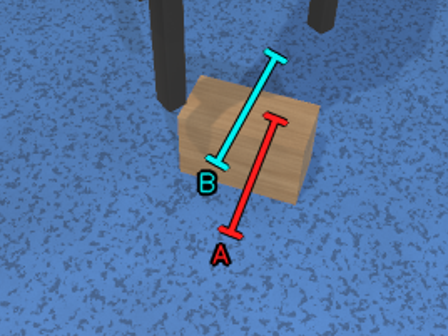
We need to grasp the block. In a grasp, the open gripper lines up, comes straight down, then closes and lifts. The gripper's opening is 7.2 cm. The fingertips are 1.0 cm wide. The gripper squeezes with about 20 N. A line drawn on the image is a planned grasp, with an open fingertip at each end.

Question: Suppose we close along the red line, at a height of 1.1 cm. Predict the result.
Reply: It's held firmly, and lifts cleanly.
